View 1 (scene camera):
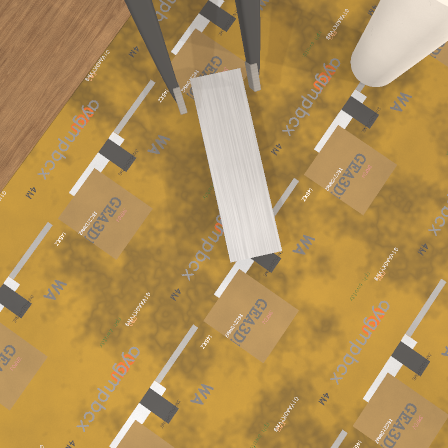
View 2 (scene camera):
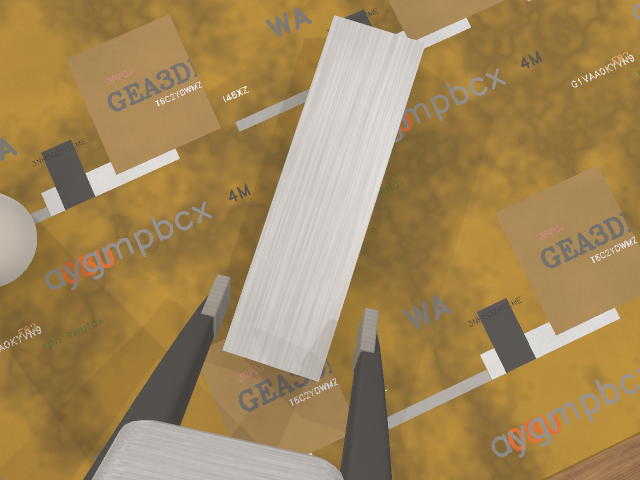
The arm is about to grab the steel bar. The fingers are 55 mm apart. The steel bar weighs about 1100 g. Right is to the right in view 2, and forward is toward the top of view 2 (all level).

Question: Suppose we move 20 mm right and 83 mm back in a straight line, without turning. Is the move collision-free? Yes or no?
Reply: Yes
